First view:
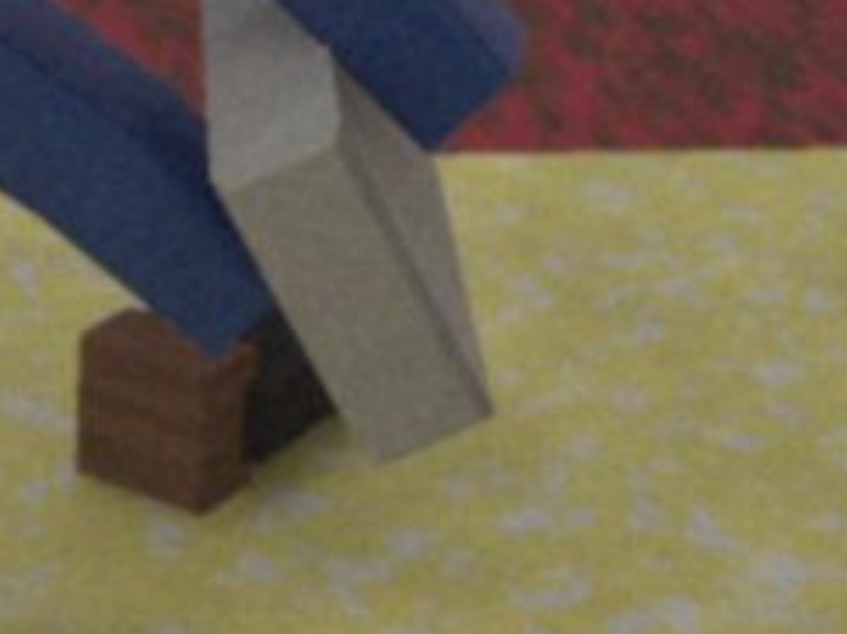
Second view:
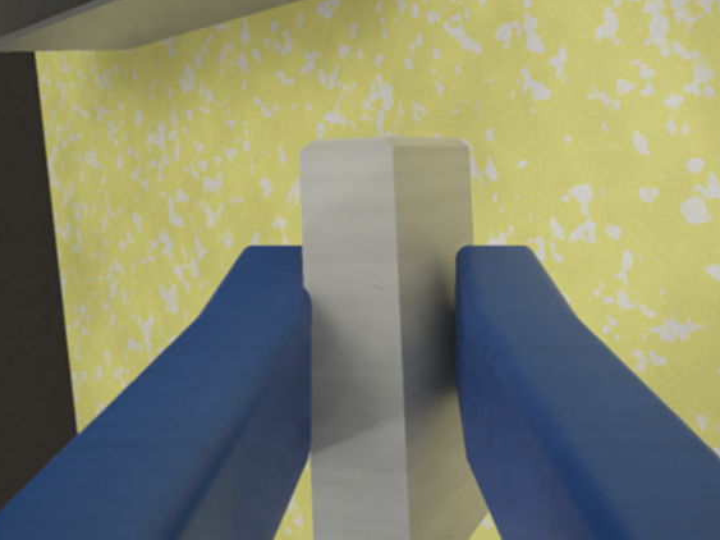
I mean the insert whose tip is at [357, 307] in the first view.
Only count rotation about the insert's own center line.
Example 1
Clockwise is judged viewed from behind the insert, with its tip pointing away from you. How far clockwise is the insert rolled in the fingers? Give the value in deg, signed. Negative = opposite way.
-21
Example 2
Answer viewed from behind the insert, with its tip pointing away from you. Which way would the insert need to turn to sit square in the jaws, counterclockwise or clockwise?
Clockwise
